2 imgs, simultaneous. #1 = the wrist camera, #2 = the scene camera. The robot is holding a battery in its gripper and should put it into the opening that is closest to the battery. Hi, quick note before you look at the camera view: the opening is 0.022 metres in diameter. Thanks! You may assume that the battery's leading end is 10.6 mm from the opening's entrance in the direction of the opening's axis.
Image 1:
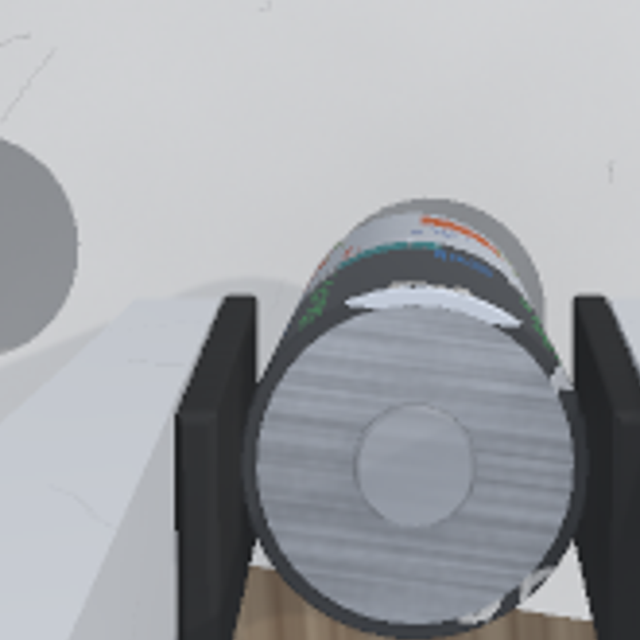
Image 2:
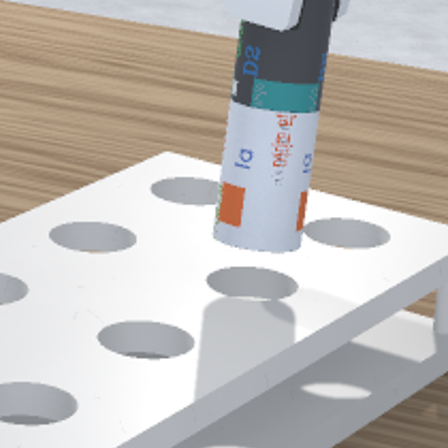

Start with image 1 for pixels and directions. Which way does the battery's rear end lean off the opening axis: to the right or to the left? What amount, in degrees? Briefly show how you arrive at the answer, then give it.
Tip at (415, 328)
50 mm back along its center line: (415, 413)
If it were straight, that would be at (310, 415)
The difference has a component of 103.7 px to the right
At about 14.37 px/mm, that's 103.7 / 14.37 = 7.2 mm
Its rear end leans asin(7.2 / 50) = 8° that way, so its tip points to the left
So: 8 deg right
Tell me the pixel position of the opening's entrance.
(431, 313)
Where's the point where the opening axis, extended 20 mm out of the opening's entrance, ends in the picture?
(399, 339)
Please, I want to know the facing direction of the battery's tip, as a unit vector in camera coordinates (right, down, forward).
[0.00, 0.00, 1.00]
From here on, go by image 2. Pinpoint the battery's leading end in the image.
(256, 242)
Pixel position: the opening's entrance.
(252, 283)
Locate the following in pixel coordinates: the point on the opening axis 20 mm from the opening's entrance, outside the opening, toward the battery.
(258, 204)
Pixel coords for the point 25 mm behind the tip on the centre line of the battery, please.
(270, 139)
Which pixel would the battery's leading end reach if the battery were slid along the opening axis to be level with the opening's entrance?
(252, 283)
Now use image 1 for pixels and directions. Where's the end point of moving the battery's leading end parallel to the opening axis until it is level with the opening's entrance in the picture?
(431, 315)
